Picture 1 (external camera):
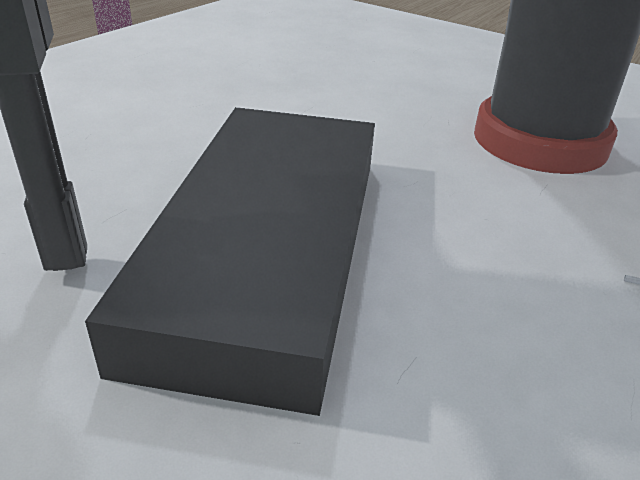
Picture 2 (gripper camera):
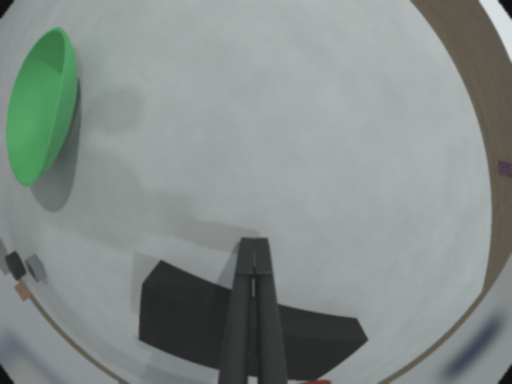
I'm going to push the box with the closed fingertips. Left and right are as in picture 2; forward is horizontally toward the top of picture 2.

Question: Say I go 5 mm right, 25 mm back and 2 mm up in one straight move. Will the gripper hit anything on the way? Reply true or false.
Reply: false
